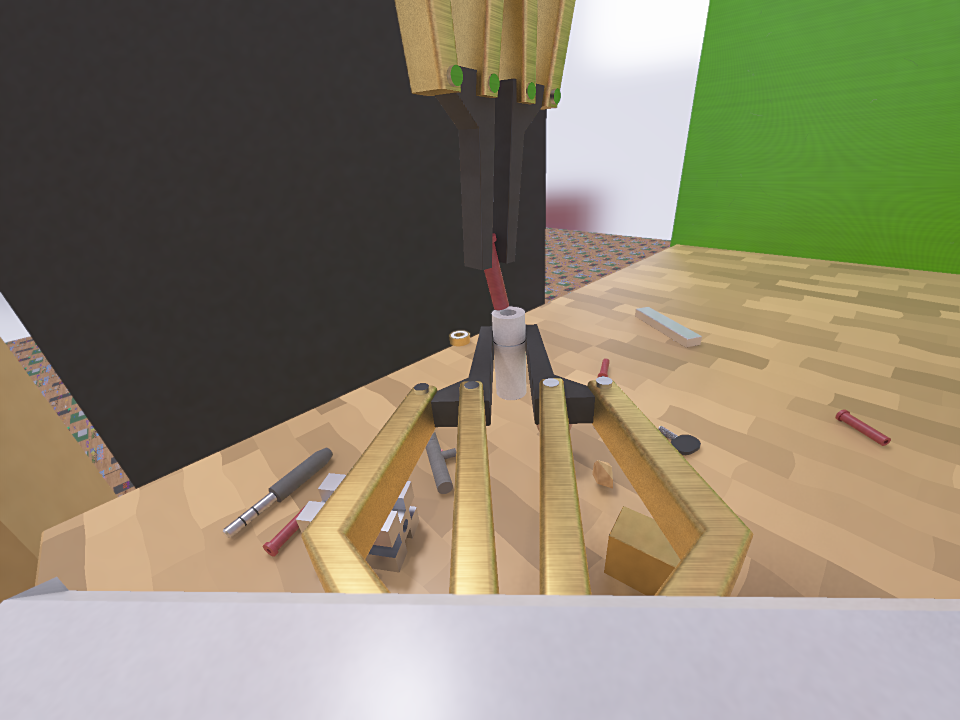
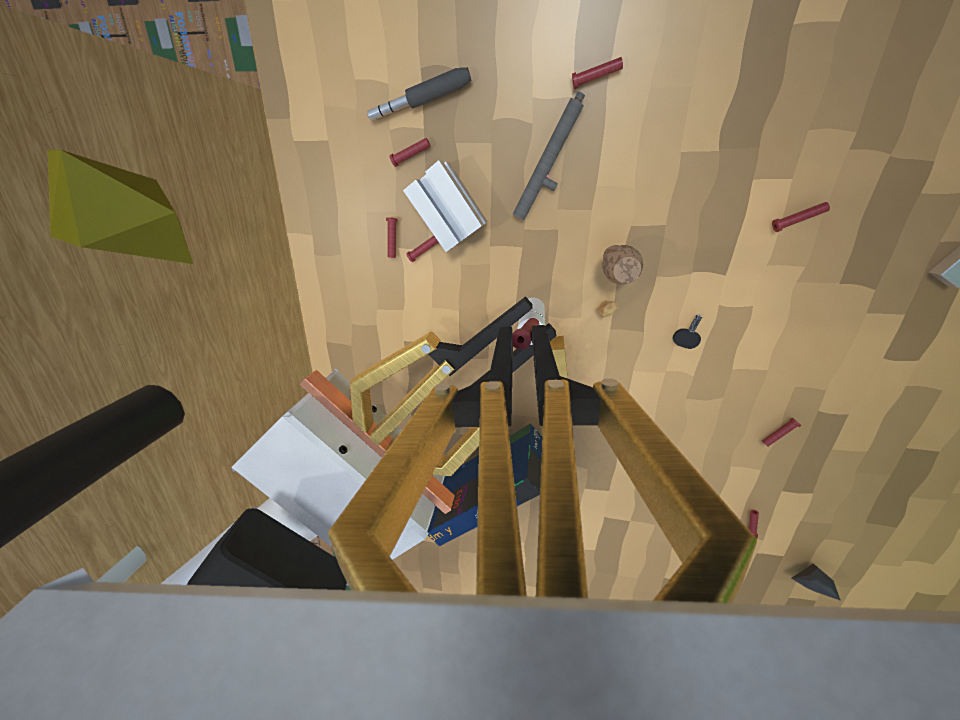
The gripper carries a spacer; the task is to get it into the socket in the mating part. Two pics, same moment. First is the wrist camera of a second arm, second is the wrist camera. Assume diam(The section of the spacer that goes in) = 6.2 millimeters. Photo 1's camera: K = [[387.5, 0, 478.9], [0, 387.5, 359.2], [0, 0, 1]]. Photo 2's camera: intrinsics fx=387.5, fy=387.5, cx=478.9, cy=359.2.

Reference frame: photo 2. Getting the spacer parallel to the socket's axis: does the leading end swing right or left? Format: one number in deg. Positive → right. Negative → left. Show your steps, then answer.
Leading end at [532, 324]
20 mm back along its center line: [524, 334]
If it were straight, that would be at [531, 340]
The difference has a component of 7.5 px left
At about 2.41 px/mm, that's 7.5 / 2.41 = 3.1 mm
Its back end leans asin(3.1 / 20) = 9° that way, so its leading end points right
So: -9
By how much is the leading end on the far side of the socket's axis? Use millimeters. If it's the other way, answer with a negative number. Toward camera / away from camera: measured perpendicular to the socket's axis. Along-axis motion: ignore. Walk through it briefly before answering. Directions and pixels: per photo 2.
Photo 2: leading end at [532, 324], socket at [530, 332]
Photo 1: leading end at [501, 306], socket at [508, 312]
Let g be the gap along the axis, d the offset away from photo 2's camera, and s the offset to the right in photo 2
s ≈ 0.6 mm
In photo 2 it looks -3.6 mm out along the axis: 0.35 g + 0.94 d = -3.6
In photo 1 it looks 2.4 mm out along the axis: 0.93 g - 0.26 d + 0.26 s = 2.4
Solving: g = 1.2 mm, d = -4.3 mm
So: -4.3
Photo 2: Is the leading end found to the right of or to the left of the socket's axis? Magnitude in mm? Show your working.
Leading end at [532, 324], socket at [530, 332]
Gap along the axis ≈ 1.2 mm
Pushed straight in, it lands at [532, 323]
Its miss has a component of 1.3 px right
Scale that way ≈ 2.15 px/mm
Offset = 1.3 / 2.15 = 0.6 mm
So: Right, 0.6 mm
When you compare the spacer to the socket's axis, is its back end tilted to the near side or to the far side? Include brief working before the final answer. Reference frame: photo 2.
Leading end at [532, 324]
20 mm back along its center line: [524, 334]
If it were straight, that would be at [531, 340]
The difference has a component of 4.5 px to the near side
At about 2.24 px/mm, that's 4.5 / 2.24 = 2.0 mm
Its back end leans asin(2.0 / 20) = 6° that way, so its leading end points to the far side
So: Near side
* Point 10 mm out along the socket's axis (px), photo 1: [507, 288]
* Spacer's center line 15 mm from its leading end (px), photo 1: [492, 271]
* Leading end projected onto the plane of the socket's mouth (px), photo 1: [501, 309]
